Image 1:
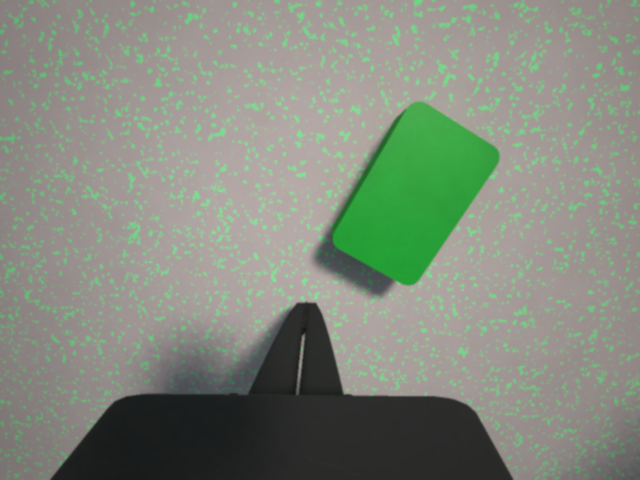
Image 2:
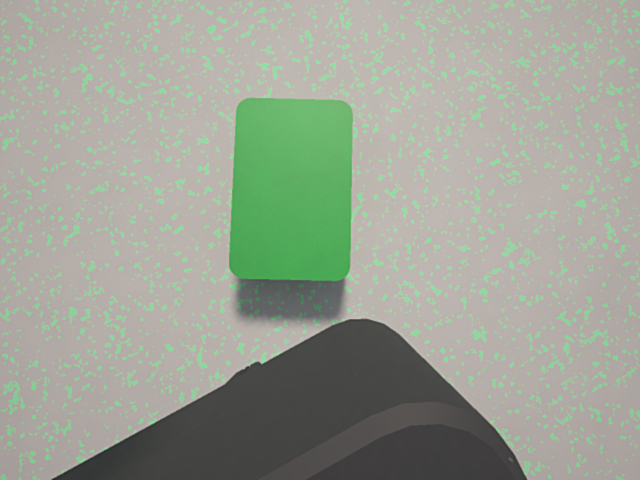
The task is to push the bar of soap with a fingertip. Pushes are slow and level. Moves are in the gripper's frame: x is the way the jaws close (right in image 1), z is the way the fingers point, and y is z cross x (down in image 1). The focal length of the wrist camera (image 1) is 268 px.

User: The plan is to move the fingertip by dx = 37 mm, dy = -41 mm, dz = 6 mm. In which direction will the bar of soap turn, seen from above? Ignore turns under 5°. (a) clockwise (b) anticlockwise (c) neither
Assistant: c

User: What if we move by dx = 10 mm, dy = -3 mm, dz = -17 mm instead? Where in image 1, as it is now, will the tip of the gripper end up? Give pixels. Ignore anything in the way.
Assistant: (324, 319)

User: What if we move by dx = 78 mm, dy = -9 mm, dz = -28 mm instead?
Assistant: (473, 325)
